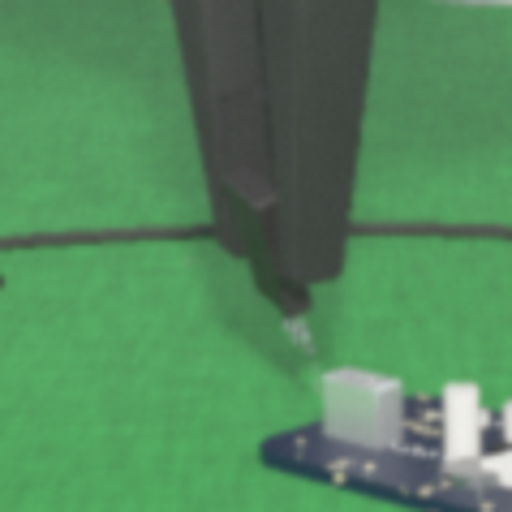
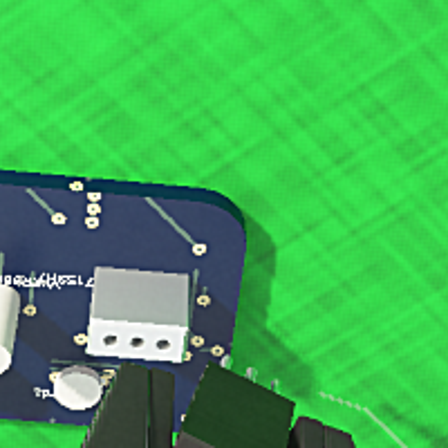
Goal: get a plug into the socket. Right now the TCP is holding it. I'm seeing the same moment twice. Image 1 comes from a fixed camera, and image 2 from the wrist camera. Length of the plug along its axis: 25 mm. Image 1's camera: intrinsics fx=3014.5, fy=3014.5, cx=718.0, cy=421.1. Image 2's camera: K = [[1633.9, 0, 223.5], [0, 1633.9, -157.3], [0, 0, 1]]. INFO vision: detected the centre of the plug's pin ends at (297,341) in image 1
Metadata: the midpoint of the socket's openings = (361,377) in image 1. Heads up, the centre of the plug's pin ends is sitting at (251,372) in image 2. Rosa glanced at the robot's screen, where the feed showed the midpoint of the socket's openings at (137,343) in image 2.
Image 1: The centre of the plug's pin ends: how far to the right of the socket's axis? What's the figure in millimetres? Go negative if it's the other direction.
-8
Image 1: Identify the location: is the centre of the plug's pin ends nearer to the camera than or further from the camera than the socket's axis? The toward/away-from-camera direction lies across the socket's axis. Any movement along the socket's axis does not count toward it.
further
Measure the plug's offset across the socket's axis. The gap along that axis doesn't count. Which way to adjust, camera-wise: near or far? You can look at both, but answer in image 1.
Near.
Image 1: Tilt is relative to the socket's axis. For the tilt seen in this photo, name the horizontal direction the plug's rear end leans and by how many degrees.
Left, 11°
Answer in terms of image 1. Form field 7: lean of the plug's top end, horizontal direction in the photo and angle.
Left, 11°
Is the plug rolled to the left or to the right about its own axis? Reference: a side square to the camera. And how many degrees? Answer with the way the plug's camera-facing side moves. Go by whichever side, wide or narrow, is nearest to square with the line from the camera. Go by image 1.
Unclear from this view: somewhere between 0 deg and 41 deg right. A closer look or another angle would help.
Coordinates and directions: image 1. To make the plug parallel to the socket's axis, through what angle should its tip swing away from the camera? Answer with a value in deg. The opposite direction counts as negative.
-24
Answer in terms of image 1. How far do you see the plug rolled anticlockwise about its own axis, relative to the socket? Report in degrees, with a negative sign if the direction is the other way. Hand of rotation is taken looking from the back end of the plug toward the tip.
-17
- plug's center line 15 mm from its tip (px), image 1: (270,247)
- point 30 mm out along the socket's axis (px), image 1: (353,136)
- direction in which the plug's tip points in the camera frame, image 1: [0.13, 0.74, 0.66]
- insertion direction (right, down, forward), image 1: [0.00, 0.96, 0.29]
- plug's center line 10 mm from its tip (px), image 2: (240,410)
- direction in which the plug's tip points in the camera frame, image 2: [0.11, -0.01, 0.99]
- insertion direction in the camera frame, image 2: [0.00, -0.44, 0.90]
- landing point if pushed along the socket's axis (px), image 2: (251,351)
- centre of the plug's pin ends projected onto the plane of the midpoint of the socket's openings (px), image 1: (298,362)
